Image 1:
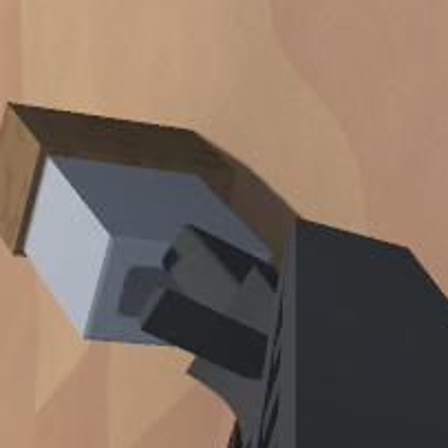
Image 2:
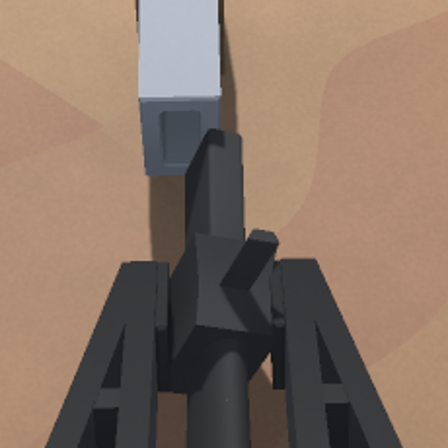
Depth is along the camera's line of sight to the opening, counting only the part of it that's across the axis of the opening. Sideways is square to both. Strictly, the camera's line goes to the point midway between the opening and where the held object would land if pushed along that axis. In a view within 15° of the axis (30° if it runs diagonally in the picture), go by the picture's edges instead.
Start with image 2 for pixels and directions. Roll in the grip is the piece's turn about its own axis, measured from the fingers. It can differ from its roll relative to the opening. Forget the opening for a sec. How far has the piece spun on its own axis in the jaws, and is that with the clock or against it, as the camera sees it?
18 degrees with the clock

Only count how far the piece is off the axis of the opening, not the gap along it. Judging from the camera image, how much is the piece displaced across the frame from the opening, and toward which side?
4.2 mm toward the right

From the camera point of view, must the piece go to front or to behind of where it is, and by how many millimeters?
To front, 2.4 mm

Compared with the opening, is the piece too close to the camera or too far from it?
Too far

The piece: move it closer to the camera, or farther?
Closer

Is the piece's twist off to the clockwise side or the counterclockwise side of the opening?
clockwise
